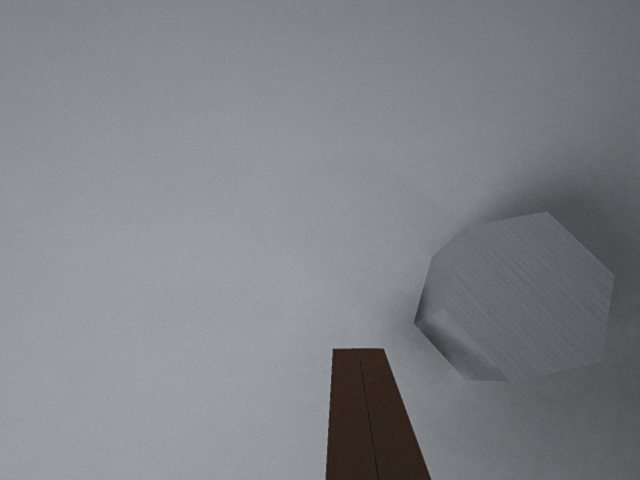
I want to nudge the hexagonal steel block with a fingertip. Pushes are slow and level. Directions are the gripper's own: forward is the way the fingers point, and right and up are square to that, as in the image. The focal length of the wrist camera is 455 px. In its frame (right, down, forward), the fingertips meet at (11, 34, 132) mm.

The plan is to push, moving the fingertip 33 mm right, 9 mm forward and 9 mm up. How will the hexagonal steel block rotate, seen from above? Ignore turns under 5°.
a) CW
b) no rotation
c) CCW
b
